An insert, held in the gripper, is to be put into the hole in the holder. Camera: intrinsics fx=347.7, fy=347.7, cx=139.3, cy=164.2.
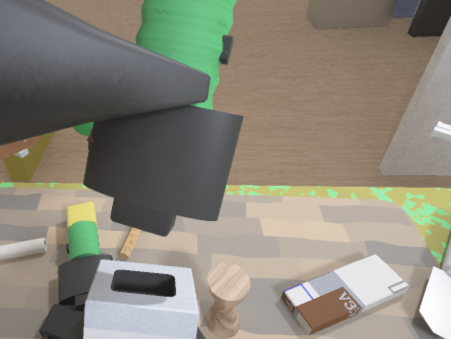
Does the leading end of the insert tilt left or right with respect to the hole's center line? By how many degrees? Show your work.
Leading end at (142, 223)
50 mm back along its center line: (186, 15)
If it were straight, that would be at (160, 11)
The difference has a component of 26.6 px right
At about 4.5 px/mm, that's 26.6 / 4.5 = 5.9 mm
Its tail end leans asin(5.9 / 50) = 7° that way, so its leading end points left
Final answer: left, 7 degrees
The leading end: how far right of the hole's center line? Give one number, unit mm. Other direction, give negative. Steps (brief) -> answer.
Leading end at (142, 223), hole at (143, 282)
Gap along the axis ≈ 16.2 mm
Pushed straight in, it lands at (137, 281)
Its miss has a component of 6.4 px left
Scale that way ≈ 3.84 px/mm
Offset = 6.4 / 3.84 = 1.7 mm
Final answer: -1.7
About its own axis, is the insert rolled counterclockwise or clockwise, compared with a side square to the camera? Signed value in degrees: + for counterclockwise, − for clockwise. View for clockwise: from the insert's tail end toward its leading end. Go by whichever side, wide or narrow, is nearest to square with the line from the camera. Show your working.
Across its leading end, its midline runs from (116, 215) to (169, 231)
Square to the camera, that would run from (114, 217) to (170, 229)
So it's rolled about 12° clockwise
Final answer: -12
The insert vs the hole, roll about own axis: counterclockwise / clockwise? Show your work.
Across its leading end, its midline runs from (116, 215) to (169, 231)
Matched to the hole, that would run from (114, 217) to (170, 229)
So it's rolled about 13° clockwise
Final answer: clockwise
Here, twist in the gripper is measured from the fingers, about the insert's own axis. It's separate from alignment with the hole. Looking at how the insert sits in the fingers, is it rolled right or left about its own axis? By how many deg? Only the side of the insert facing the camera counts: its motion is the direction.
left, 14 degrees
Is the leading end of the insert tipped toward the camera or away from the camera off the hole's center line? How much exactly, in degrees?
toward, 1 degree
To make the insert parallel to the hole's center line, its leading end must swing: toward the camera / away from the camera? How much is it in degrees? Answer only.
away, 1 degree
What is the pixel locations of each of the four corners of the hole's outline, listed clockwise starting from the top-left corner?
(115, 268), (174, 274), (176, 297), (109, 290)
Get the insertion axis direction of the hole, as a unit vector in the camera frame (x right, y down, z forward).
[-0.08, 0.97, 0.21]
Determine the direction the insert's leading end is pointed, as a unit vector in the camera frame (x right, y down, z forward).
[-0.19, 0.96, 0.19]
